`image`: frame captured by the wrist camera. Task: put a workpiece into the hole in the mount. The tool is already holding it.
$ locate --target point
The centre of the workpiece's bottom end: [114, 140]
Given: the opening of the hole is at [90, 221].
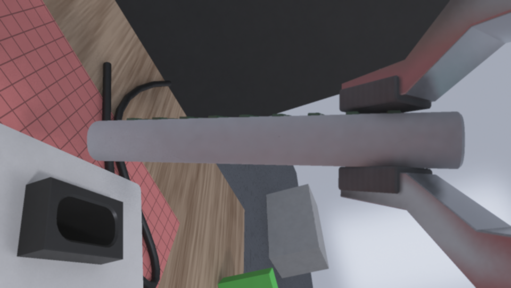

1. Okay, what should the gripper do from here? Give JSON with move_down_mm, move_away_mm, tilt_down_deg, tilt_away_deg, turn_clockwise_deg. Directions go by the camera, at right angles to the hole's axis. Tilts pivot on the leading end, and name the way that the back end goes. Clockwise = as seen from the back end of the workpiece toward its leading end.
{"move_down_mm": 30.1, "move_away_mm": -11.2, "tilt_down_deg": -15, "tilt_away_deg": 8, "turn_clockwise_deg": 23}

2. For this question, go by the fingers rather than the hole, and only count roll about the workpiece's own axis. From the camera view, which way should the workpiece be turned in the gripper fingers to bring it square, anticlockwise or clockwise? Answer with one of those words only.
clockwise

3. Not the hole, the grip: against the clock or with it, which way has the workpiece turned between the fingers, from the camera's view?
against

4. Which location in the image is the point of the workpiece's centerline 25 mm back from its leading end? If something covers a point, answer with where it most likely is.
[163, 140]

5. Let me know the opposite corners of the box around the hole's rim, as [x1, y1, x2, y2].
[58, 196, 117, 245]

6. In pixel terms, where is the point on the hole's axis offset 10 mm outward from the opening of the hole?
[111, 215]

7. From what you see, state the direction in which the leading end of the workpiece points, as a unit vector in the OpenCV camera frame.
[-0.94, 0.00, 0.34]

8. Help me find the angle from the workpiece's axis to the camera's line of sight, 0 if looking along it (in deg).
48

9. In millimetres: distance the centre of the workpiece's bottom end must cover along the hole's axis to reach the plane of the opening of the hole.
15 mm

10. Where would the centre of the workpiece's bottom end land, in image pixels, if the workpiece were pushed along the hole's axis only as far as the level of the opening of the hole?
[87, 149]

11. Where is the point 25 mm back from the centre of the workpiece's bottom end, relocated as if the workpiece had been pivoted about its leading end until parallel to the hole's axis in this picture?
[164, 123]

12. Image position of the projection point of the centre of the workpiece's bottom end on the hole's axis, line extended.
[120, 213]
